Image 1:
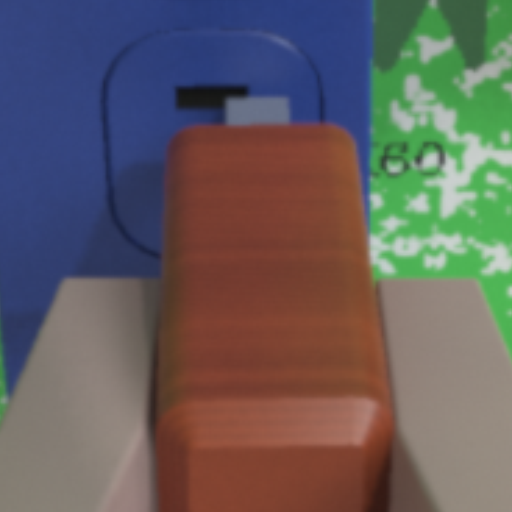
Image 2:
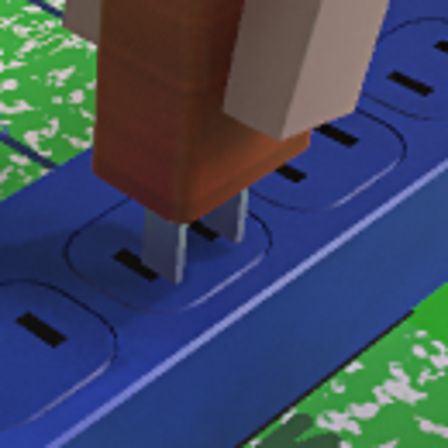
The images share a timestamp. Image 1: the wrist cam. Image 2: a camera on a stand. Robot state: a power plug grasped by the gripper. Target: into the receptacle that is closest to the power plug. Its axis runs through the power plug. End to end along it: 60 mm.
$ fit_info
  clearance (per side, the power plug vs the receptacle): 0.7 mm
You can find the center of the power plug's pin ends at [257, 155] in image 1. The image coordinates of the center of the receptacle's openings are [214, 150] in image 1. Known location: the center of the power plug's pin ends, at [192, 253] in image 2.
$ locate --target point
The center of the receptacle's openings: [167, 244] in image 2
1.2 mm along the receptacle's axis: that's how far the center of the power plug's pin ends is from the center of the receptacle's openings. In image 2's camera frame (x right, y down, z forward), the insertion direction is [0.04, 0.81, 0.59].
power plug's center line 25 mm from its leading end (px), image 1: [263, 294]
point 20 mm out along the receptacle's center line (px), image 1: [211, 257]
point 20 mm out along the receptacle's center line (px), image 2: [174, 131]
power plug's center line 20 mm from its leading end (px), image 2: [202, 139]
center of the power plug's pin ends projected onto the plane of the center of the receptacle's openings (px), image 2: [191, 259]
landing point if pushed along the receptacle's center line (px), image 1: [257, 149]

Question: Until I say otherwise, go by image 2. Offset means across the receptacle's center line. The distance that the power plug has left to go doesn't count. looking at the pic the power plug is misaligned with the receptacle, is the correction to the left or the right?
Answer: to the left

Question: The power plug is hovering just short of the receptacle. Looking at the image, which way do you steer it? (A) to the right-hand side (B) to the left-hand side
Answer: B

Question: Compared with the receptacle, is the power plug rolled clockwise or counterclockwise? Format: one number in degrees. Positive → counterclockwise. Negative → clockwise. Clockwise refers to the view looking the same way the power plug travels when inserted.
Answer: -1

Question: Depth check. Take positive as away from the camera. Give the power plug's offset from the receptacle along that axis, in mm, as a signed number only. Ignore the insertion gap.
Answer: -2.9

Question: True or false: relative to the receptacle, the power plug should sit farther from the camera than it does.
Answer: True

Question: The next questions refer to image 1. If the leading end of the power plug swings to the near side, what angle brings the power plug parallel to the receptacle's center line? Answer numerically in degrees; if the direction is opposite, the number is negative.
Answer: 0
